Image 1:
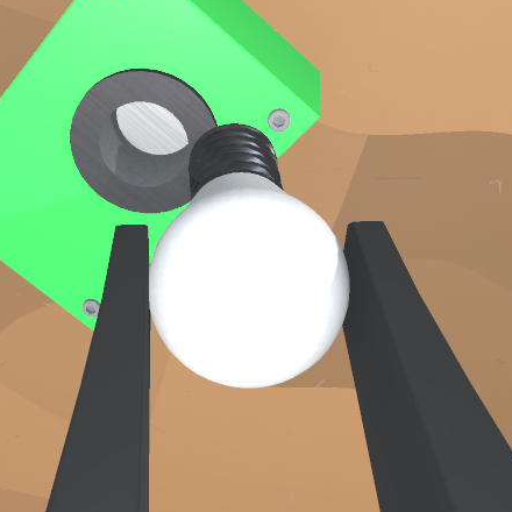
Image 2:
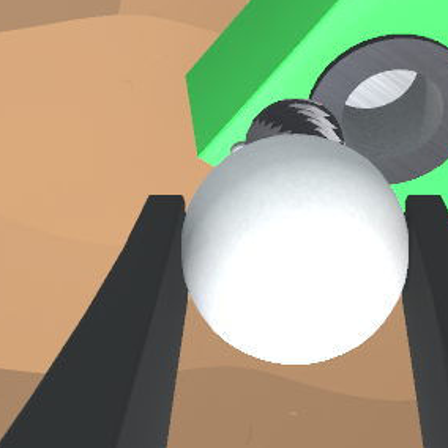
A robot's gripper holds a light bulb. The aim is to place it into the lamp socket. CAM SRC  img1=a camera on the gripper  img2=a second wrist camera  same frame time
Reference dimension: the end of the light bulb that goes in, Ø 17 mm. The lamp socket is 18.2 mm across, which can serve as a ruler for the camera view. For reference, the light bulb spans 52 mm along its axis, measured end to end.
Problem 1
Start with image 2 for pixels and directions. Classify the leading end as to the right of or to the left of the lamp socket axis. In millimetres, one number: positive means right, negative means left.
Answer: -17.3
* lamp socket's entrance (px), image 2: [392, 114]
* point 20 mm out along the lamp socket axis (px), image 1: [123, 187]
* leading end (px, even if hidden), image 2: [295, 142]
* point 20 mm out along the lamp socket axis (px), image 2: [421, 180]
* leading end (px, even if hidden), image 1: [232, 159]
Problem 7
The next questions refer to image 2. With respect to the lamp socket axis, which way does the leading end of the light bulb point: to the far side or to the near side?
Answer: far side
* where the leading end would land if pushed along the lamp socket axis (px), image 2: [290, 124]
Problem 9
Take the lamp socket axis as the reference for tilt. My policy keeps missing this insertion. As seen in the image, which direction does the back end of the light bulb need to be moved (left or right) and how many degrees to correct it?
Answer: Right, 5 degrees
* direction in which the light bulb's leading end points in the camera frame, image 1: [0.00, -0.65, 0.76]
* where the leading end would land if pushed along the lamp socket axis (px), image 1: [234, 148]
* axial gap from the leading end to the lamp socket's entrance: 5.5 mm
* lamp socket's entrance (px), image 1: [143, 145]
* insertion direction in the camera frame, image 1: [0.17, -0.50, 0.85]
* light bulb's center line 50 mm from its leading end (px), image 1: [254, 349]
